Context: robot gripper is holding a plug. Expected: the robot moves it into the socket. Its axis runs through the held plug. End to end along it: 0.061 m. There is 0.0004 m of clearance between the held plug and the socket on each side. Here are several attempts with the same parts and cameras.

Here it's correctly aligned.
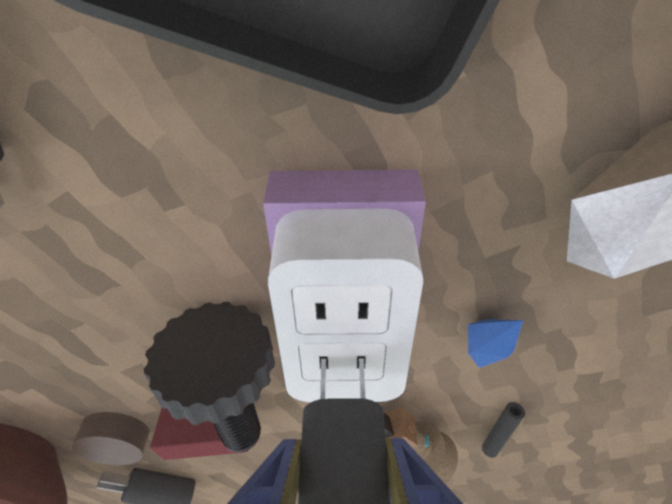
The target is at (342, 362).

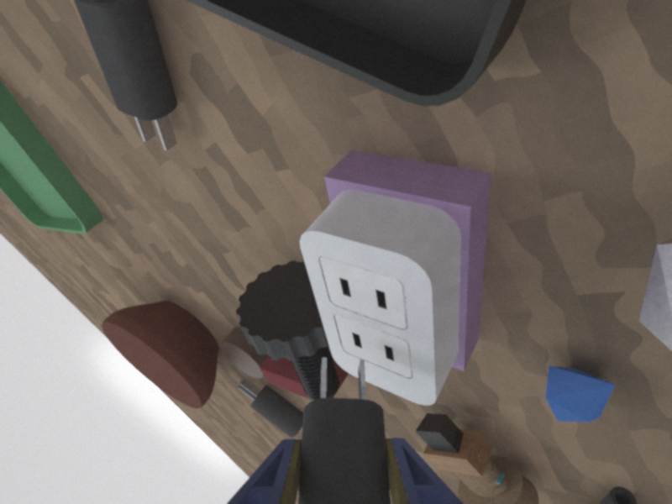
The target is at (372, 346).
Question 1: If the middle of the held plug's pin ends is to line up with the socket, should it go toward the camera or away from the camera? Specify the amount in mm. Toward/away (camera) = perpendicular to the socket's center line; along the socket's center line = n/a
Toward, 2 mm
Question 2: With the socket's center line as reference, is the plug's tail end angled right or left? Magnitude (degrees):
Right, 29 degrees
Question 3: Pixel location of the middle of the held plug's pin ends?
(342, 363)

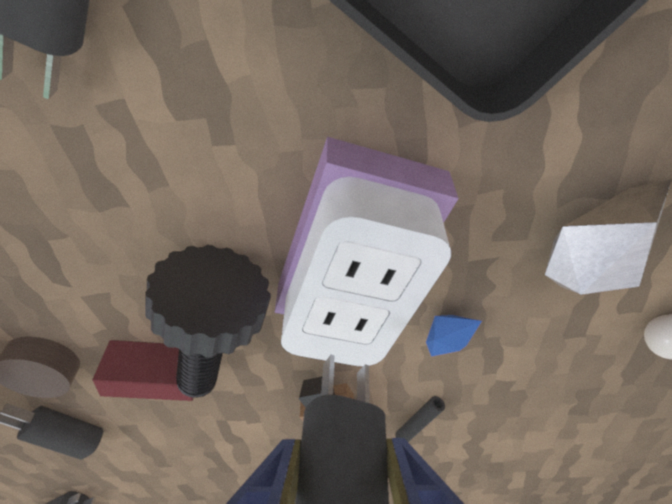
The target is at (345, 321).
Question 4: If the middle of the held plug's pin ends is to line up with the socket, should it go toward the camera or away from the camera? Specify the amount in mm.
Away, 3 mm
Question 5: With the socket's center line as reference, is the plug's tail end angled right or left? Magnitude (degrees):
Left, 2 degrees
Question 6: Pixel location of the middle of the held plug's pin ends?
(346, 363)

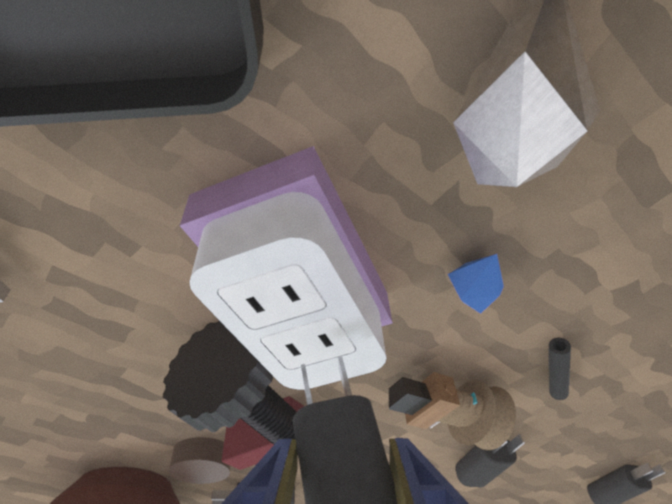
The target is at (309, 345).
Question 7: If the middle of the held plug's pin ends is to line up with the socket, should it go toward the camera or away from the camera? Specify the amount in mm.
Away, 2 mm
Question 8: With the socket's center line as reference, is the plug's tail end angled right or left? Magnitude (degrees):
Right, 9 degrees
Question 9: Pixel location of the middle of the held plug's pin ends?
(321, 365)

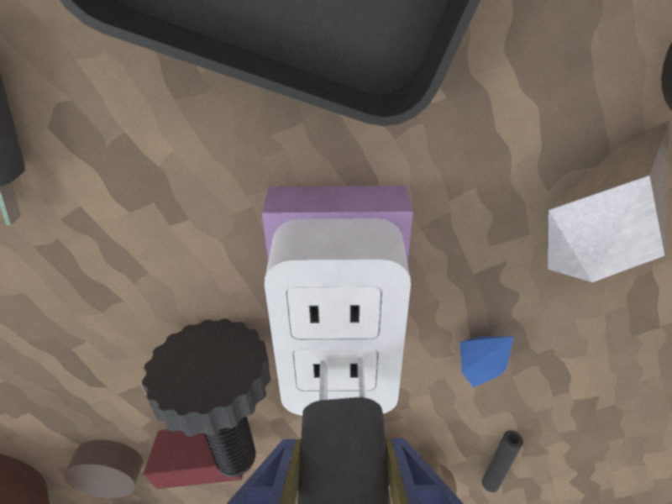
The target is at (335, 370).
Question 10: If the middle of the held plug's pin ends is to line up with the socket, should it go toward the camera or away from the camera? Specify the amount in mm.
Away, 6 mm
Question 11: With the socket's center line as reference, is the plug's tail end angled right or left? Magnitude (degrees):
0 degrees
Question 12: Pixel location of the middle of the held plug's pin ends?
(342, 363)

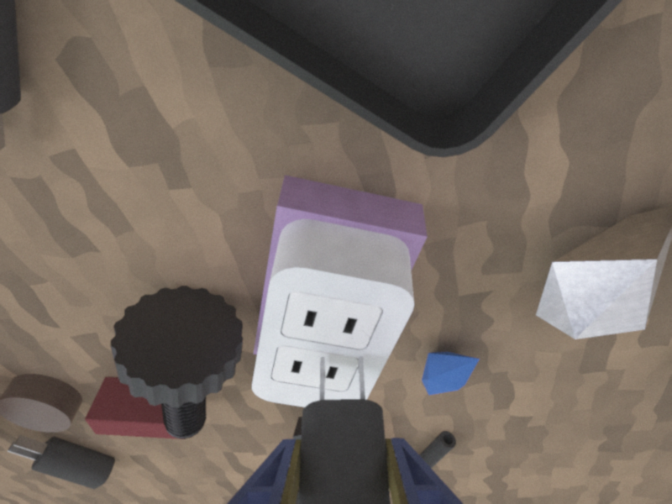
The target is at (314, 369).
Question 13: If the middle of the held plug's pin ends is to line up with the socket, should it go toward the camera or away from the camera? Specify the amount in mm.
Away, 9 mm
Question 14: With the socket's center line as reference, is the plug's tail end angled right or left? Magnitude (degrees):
Right, 4 degrees
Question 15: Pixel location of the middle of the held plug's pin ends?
(341, 361)

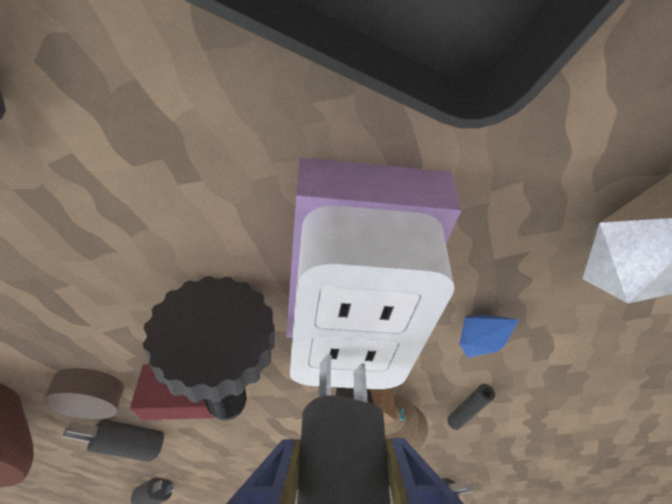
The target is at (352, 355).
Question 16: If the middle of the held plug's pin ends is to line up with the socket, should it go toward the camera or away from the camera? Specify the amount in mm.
0 mm
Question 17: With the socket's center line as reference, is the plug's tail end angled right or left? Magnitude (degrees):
0 degrees
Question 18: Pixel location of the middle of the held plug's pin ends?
(342, 363)

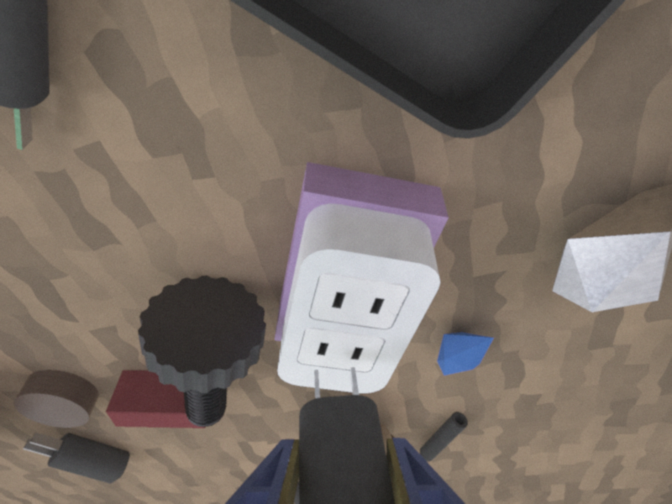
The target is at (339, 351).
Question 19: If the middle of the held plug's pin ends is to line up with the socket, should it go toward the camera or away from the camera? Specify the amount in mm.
Toward, 1 mm
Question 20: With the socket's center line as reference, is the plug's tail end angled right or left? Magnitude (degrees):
Right, 5 degrees
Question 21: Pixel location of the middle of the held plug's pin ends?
(334, 374)
